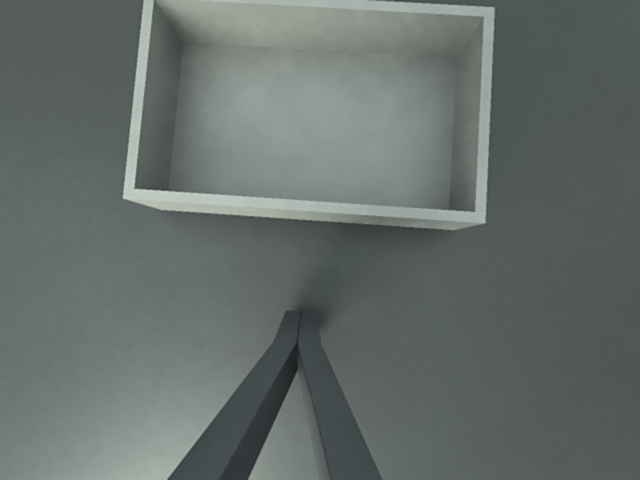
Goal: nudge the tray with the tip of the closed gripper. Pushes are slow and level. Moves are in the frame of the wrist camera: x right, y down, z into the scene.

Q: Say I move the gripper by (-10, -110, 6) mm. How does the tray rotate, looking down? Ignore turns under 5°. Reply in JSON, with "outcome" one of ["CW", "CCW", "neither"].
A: {"outcome": "CW"}

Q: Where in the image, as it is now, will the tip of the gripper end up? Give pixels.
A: (281, 87)

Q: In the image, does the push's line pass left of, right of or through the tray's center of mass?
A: Left of it
